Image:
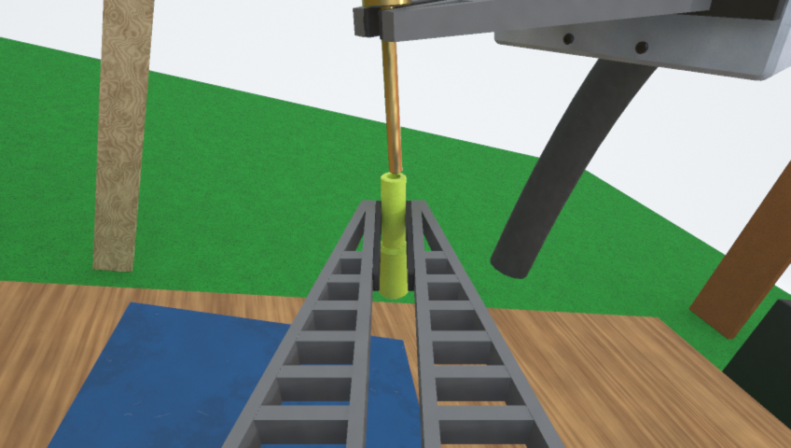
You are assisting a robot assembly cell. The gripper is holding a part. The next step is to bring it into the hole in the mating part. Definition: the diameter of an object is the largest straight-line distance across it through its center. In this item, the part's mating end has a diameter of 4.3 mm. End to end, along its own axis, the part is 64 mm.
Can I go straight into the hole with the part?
Not yet. Swing the part's tail end 3 degrees right, pivoting on its tip. Move the part 0.7 mm left and 0.8 mm farther from the camera. Then guide it straight in.
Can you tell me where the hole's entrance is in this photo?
[393, 176]
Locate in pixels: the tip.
[395, 171]
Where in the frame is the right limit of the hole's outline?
[400, 176]
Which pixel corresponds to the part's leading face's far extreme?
[395, 169]
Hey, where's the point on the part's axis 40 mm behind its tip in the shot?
[388, 39]
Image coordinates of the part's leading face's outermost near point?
[395, 174]
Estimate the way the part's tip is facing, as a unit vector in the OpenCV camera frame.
[0.05, 0.88, 0.47]
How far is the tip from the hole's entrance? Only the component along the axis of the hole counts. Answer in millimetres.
1.8 mm
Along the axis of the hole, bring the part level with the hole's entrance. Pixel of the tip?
[395, 177]
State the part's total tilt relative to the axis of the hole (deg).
3 degrees
